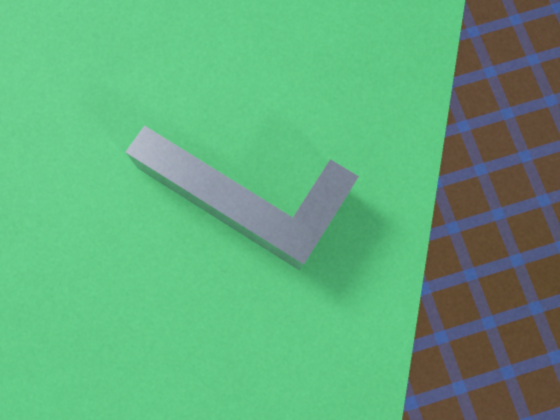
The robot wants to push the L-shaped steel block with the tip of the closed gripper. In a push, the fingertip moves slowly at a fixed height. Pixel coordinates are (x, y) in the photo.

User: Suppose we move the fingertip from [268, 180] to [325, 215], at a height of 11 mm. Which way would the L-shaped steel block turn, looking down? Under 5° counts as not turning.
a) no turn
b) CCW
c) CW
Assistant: c
